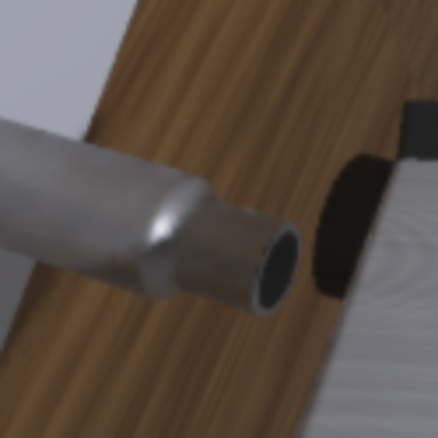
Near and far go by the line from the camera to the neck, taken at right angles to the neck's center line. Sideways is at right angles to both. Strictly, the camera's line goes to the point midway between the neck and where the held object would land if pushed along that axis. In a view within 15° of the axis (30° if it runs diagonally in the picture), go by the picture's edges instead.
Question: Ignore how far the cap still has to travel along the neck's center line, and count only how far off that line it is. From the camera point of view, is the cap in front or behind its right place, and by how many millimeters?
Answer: In front, 8.4 mm
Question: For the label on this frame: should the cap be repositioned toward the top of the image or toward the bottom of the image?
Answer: Bottom
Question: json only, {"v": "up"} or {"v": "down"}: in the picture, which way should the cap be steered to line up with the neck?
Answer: {"v": "down"}
